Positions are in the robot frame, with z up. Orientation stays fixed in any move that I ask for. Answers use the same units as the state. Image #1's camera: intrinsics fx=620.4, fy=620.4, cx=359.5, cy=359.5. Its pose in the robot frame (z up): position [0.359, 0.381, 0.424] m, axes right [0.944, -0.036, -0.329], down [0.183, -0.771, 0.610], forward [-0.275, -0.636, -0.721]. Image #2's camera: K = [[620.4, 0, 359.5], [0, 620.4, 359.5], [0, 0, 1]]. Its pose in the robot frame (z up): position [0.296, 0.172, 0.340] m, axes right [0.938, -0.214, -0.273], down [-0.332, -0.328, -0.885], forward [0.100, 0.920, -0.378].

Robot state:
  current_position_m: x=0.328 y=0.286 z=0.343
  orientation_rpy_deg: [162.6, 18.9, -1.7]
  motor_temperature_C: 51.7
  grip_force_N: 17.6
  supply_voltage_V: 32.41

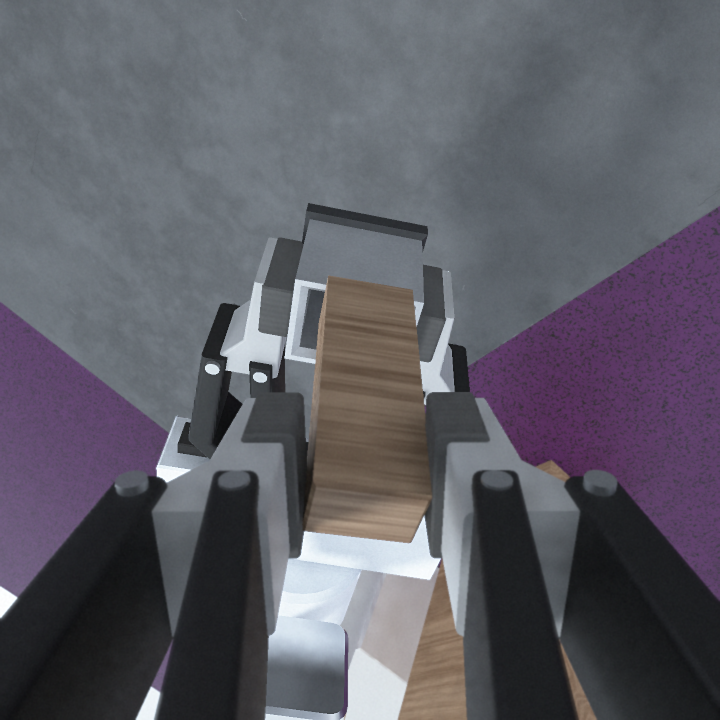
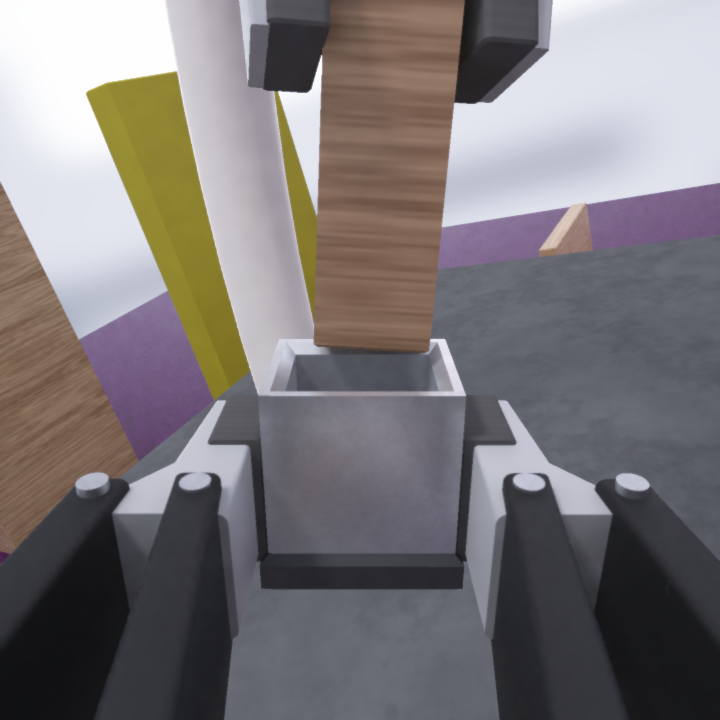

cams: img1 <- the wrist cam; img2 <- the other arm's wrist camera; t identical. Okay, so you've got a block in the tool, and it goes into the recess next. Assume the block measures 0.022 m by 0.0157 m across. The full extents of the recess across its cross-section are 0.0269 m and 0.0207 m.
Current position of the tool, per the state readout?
x=0.328 y=0.286 z=0.343

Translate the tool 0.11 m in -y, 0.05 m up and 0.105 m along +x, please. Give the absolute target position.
x=0.433 y=0.176 z=0.393
